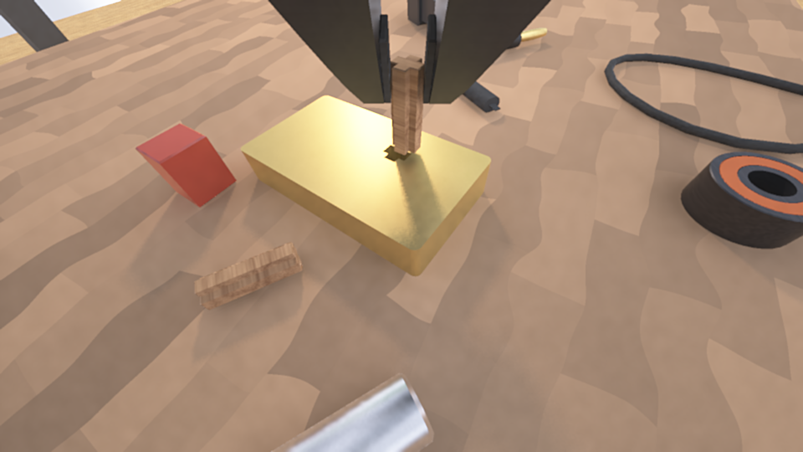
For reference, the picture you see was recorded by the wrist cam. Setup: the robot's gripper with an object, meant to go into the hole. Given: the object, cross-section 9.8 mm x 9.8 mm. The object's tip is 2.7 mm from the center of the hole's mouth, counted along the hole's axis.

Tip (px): (406, 146)
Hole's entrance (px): (397, 152)
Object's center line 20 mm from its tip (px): (407, 95)
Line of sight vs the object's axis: 52 deg
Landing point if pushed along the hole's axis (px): (406, 152)
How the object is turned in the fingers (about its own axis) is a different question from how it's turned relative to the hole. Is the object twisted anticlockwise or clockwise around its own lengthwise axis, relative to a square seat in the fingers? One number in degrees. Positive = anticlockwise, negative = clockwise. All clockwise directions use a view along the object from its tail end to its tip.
-31
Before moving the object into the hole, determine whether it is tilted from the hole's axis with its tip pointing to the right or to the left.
Left
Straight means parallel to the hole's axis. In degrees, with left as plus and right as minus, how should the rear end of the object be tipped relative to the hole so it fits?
+3°
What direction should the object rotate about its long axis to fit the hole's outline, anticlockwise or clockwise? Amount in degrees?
4 deg clockwise
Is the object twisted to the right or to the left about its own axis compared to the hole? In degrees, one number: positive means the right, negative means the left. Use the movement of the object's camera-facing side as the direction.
+4
